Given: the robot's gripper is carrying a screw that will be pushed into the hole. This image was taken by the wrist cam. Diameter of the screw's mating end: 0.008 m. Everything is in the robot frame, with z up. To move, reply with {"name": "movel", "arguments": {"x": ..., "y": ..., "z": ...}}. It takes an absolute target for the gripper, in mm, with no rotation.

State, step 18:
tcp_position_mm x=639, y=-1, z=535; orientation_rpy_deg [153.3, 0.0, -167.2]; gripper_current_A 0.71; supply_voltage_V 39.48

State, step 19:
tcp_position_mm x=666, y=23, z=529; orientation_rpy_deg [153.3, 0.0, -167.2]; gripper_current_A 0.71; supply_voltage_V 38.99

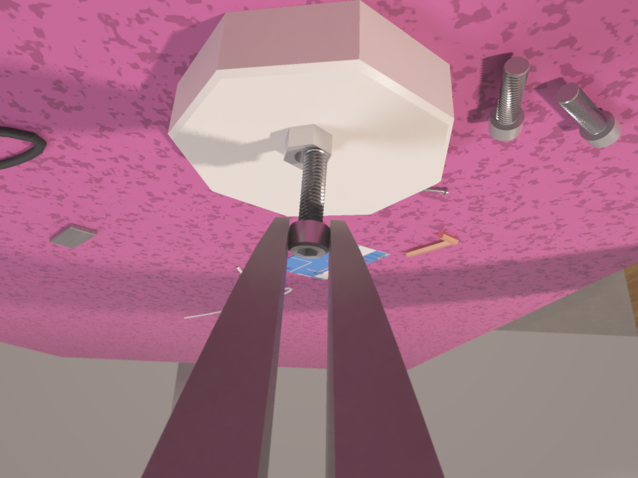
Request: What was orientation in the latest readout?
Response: [153.3, 0.0, -167.2]

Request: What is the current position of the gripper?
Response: x=666, y=23, z=529

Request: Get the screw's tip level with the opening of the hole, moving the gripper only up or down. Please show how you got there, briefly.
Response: Now at x=666, y=23, z=529
Move by x=0, y=0, z=-1
x: 666 + 0 = 666
y: 23 + 0 = 23
z: 529 - 1 = 528
Answer: {"name": "movel", "arguments": {"x": 666, "y": 23, "z": 528}}

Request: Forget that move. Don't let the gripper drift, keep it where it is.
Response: {"name": "movel", "arguments": {"x": 666, "y": 23, "z": 529}}

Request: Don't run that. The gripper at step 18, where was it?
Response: x=639, y=-1, z=535
